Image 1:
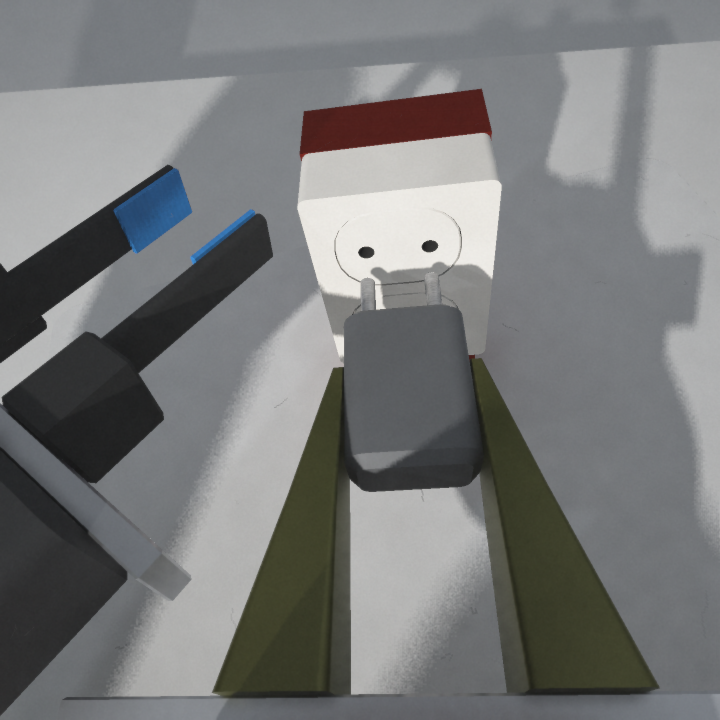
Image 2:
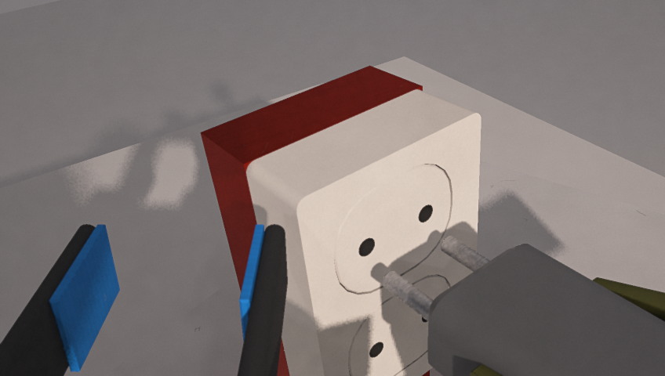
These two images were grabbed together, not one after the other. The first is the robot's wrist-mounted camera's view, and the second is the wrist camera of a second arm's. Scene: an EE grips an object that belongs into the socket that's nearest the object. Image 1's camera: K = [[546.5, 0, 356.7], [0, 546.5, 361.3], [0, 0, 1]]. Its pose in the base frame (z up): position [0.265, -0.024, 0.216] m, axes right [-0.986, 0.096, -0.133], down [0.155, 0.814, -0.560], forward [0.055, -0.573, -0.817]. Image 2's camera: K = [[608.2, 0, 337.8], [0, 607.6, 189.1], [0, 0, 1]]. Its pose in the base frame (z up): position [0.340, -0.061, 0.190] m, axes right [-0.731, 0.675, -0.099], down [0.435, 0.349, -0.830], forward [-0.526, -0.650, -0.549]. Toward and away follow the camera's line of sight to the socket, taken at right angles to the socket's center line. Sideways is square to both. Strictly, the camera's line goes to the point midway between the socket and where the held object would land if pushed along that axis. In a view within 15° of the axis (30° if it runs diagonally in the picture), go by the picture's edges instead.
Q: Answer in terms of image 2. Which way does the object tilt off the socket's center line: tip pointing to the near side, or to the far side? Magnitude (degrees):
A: near side, 2 degrees
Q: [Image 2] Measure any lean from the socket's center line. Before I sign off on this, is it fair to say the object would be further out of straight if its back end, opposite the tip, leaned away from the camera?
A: Yes
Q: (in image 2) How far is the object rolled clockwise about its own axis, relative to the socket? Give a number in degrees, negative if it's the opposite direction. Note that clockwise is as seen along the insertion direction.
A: 1
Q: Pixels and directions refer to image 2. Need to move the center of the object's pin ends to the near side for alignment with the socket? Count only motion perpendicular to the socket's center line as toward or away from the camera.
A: yes
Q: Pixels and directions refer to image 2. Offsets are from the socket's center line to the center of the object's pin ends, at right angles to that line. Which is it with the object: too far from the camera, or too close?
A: Too far from the camera, 4 mm.
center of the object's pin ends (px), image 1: (399, 278)
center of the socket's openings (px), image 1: (397, 249)
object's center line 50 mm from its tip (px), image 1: (411, 430)
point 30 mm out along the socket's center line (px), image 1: (402, 328)
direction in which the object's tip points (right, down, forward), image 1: [-0.02, -0.84, 0.54]
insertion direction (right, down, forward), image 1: [0.00, -0.82, 0.57]
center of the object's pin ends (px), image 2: (417, 259)
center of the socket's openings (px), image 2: (397, 230)
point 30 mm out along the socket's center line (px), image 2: (493, 293)
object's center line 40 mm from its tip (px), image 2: (562, 360)
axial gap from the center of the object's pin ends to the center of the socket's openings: 7 mm
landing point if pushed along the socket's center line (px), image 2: (397, 246)
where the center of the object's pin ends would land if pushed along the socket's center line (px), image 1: (398, 261)
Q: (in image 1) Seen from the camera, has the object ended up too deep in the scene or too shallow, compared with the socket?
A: Too deep
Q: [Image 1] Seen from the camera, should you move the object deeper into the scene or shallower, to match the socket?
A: Shallower
